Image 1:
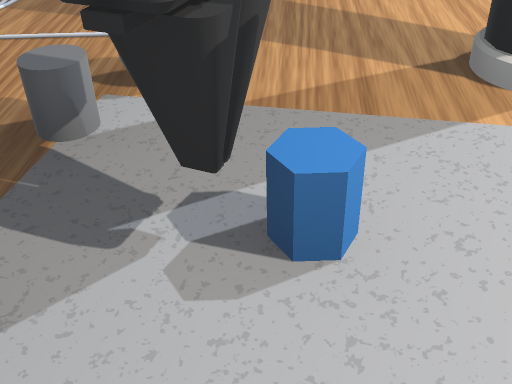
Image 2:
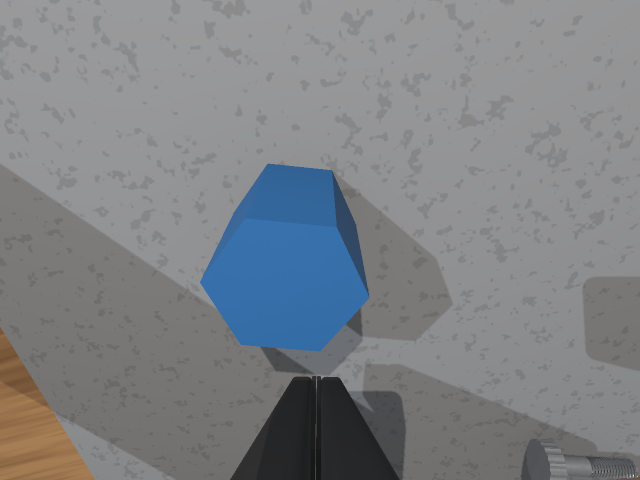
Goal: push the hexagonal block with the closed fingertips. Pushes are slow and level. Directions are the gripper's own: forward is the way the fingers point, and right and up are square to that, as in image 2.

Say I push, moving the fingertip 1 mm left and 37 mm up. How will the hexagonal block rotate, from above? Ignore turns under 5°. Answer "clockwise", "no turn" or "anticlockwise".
anticlockwise

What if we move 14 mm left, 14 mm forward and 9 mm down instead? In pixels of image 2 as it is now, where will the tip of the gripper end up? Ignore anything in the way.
(276, 383)

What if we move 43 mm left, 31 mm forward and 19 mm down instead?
(208, 370)

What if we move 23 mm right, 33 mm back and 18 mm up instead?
(416, 447)
